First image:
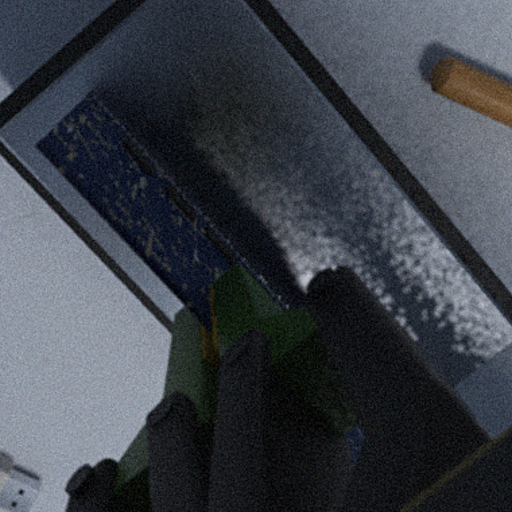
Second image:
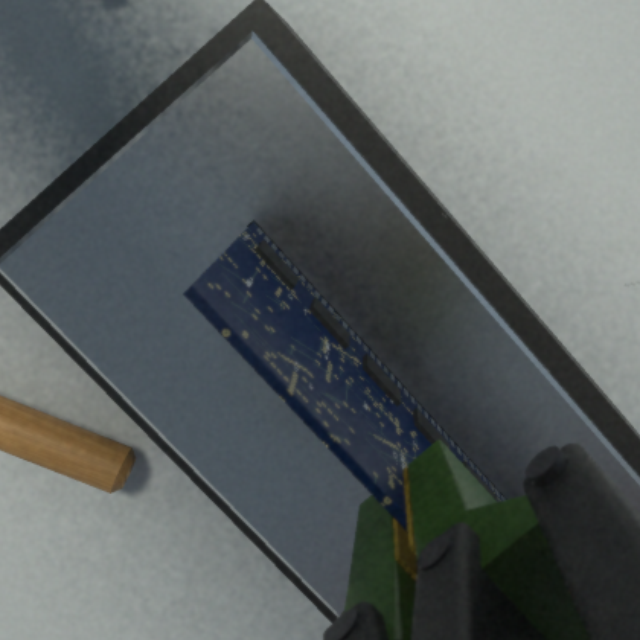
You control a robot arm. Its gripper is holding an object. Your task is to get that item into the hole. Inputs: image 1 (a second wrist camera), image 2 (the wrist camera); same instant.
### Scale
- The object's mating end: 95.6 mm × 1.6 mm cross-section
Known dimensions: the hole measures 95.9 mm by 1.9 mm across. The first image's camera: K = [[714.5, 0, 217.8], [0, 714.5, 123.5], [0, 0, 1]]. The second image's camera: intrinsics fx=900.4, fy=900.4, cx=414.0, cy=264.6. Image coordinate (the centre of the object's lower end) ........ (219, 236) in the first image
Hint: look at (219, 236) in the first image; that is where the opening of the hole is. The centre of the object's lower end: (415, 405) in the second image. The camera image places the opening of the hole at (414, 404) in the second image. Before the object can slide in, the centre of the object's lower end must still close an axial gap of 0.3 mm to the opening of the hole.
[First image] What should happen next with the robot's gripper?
It's lined up and straight, so guide it straight in.
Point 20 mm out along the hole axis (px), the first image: (223, 266)
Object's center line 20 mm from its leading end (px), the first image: (223, 265)
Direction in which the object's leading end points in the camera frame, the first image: [-0.04, -0.17, 0.98]
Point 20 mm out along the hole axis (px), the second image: (419, 441)
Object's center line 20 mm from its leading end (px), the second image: (420, 443)
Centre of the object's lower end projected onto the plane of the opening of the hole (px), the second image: (415, 404)
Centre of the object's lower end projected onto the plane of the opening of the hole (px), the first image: (219, 235)
